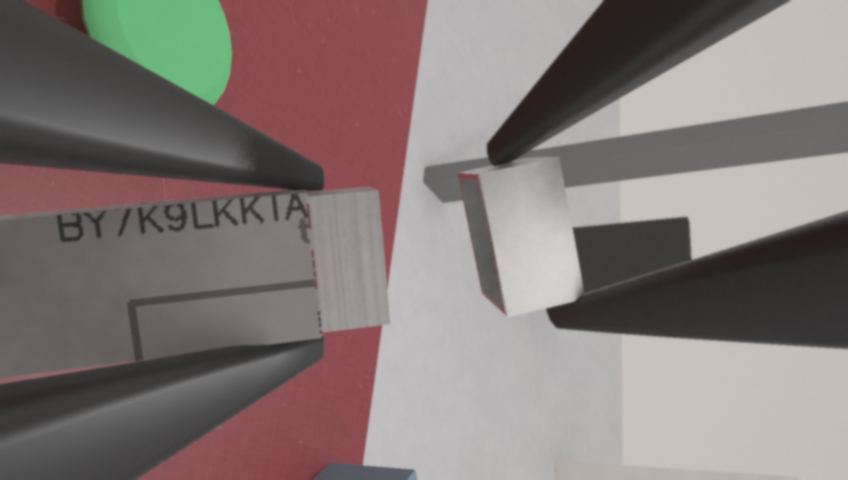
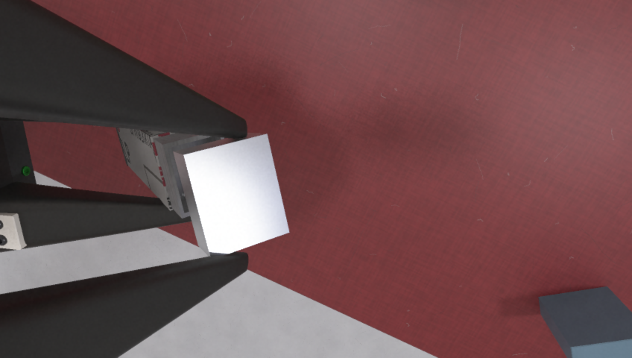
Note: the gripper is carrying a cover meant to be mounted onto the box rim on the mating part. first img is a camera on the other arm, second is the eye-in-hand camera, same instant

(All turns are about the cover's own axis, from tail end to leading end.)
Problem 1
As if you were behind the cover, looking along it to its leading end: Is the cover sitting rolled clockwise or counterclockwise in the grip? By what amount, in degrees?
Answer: 15° counterclockwise
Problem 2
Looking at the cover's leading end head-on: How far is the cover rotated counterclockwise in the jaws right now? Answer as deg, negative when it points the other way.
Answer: -15
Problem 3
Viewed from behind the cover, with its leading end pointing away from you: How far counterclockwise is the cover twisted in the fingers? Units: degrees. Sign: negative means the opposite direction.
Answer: 15
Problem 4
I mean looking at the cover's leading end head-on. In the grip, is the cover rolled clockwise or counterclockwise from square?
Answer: Clockwise
